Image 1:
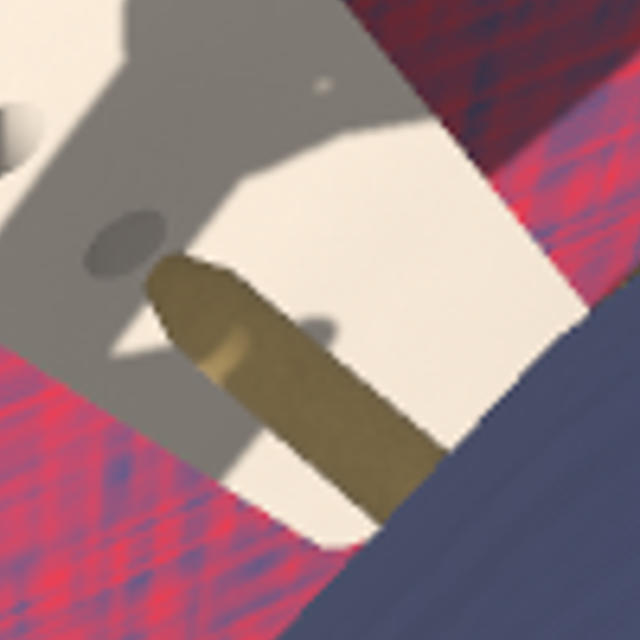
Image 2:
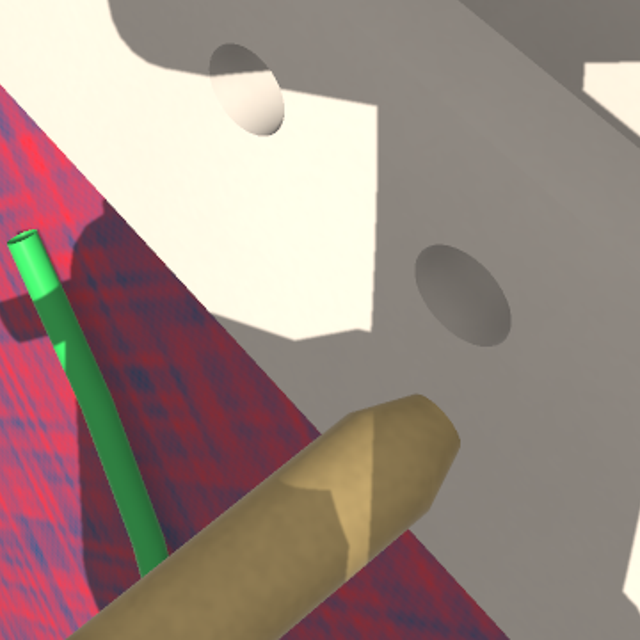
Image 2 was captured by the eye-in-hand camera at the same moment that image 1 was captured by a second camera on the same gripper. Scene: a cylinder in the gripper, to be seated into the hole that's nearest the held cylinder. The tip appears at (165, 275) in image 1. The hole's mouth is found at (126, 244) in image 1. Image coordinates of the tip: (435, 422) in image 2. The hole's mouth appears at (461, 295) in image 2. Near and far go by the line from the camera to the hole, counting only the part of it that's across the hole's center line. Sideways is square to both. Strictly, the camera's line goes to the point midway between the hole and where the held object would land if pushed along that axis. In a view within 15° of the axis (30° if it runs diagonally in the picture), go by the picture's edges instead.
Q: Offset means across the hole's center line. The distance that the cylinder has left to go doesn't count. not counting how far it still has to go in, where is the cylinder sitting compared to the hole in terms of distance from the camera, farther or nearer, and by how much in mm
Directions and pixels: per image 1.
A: nearer, 4 mm
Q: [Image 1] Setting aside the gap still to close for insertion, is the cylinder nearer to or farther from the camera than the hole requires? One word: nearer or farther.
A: nearer
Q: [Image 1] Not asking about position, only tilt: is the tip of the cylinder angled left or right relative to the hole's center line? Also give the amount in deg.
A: 11.7 degrees left
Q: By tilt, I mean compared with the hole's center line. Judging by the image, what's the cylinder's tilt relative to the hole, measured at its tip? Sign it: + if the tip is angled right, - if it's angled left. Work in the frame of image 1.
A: -11.7°
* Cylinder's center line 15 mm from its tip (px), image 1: (315, 404)
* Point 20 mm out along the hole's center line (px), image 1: (271, 448)
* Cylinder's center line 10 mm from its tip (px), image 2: (306, 528)
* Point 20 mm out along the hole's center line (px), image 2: (231, 478)
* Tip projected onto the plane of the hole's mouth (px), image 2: (505, 362)
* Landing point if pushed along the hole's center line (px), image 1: (118, 208)
